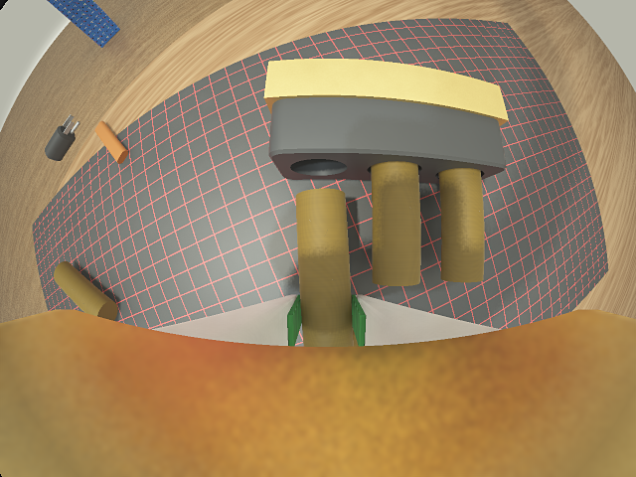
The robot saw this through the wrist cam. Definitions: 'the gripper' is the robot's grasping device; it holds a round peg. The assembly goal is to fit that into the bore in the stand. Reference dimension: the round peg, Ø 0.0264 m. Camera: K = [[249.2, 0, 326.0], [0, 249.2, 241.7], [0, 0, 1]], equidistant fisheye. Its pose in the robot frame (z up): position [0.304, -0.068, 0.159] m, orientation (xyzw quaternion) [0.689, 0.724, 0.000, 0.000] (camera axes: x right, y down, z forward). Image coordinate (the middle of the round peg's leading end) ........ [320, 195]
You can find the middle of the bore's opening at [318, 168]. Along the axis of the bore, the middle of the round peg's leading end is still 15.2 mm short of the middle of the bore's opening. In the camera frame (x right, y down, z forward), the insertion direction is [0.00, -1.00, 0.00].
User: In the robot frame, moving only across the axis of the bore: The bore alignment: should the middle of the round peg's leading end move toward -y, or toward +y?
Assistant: -y
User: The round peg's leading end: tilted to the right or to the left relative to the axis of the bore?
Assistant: Left
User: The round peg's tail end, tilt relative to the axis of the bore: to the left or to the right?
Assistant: Right
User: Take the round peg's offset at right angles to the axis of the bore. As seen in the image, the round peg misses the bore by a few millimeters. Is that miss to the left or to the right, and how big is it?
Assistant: To the right, 1.0 mm
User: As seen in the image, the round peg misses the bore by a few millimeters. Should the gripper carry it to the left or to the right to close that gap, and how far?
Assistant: To the left, 1.0 mm
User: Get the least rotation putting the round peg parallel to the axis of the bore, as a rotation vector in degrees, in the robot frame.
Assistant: [0, 5, -3]
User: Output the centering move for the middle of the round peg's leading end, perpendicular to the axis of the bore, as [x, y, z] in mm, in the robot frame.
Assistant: [0.0, -1.0, 0.6]
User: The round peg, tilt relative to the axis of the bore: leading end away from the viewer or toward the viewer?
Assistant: Away
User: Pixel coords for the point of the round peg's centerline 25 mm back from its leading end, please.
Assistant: [322, 242]
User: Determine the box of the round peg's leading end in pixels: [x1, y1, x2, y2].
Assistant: [295, 188, 345, 201]
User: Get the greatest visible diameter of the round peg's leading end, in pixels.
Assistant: 50 px
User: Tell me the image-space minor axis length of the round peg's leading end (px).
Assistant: 13 px
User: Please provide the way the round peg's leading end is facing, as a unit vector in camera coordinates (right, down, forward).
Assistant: [-0.05, -1.00, 0.08]
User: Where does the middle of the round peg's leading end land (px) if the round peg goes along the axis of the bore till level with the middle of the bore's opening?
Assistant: [320, 168]
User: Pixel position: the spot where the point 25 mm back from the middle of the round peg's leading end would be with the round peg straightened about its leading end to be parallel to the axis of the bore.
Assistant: [320, 242]
